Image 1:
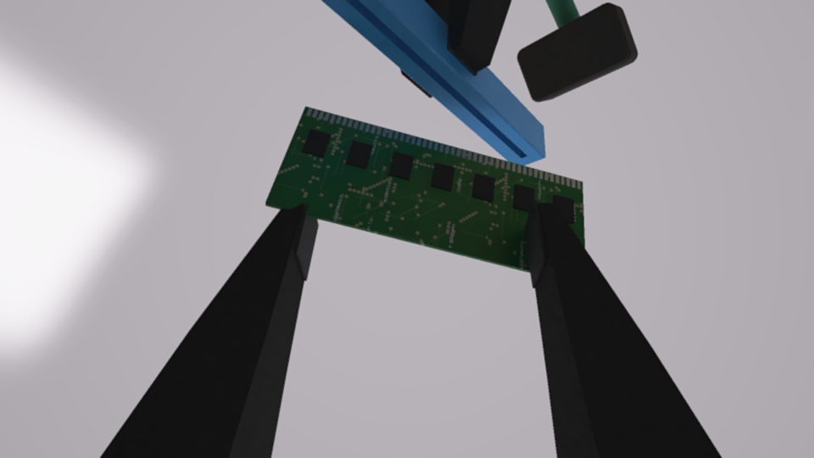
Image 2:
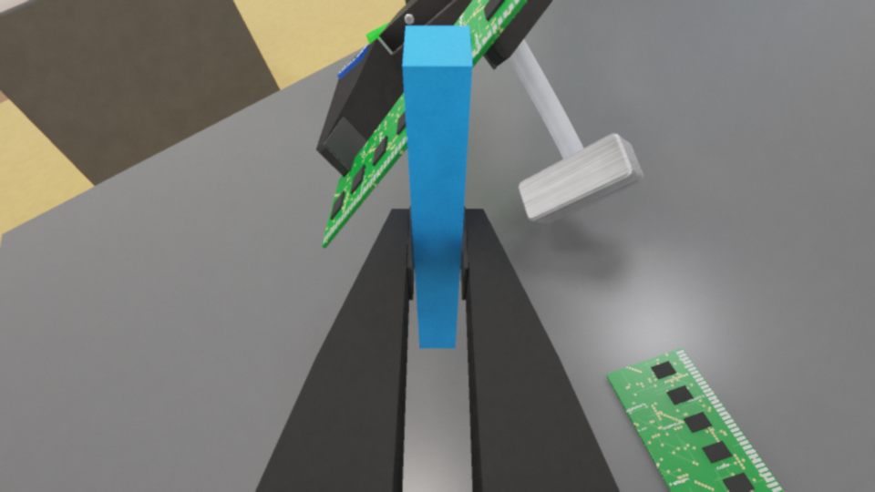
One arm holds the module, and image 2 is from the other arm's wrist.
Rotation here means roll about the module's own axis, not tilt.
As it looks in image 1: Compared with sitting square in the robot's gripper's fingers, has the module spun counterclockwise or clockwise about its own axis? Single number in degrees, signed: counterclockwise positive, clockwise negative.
-12
